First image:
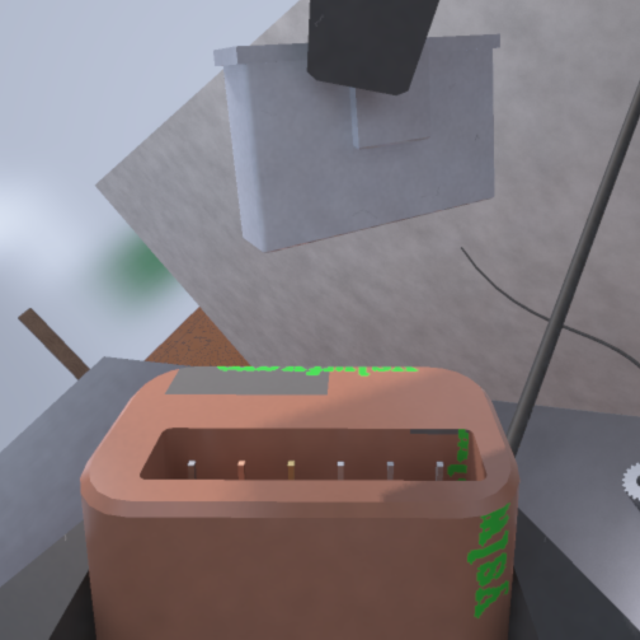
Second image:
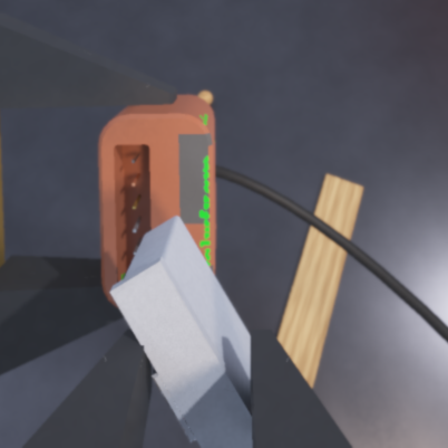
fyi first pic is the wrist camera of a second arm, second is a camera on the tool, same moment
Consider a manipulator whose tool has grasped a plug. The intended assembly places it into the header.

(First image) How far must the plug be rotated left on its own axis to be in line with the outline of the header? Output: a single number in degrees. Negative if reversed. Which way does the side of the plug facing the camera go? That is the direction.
30
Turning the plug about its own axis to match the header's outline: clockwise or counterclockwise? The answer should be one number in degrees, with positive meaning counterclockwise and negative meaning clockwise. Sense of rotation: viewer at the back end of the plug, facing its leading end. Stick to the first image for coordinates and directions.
-30
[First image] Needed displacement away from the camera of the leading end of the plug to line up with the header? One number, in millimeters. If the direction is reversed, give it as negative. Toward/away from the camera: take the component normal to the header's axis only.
-19.7
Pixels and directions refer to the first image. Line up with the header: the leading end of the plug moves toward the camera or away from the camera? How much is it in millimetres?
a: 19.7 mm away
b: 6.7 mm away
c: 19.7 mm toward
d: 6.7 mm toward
c
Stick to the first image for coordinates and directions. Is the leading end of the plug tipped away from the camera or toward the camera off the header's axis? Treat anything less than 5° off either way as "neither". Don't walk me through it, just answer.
neither
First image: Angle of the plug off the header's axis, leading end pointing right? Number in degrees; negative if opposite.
4
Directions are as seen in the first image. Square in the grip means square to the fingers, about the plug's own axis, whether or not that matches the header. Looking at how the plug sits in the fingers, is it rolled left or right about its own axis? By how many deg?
right, 31°
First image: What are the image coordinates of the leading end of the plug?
(378, 216)
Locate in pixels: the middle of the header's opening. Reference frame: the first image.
(315, 452)
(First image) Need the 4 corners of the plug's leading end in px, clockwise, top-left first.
(241, 238), (460, 189), (497, 198), (264, 255)
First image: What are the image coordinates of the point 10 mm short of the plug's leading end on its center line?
(374, 149)
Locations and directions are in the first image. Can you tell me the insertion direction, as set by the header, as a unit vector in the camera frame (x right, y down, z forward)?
[-0.01, 0.98, 0.20]
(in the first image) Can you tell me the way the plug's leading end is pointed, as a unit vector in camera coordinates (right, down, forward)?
[0.07, 0.97, 0.22]
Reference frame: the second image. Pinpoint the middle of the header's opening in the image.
(133, 221)
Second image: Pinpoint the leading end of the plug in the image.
(209, 307)
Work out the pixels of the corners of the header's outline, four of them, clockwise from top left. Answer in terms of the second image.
(113, 144), (149, 144), (152, 297), (117, 298)
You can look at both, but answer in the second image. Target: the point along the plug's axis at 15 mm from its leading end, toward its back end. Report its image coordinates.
(205, 351)
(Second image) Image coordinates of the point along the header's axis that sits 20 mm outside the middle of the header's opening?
(116, 260)
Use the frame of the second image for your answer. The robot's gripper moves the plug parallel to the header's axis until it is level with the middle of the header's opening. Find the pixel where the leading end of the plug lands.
(211, 251)
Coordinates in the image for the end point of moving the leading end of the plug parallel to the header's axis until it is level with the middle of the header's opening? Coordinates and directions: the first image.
(376, 365)
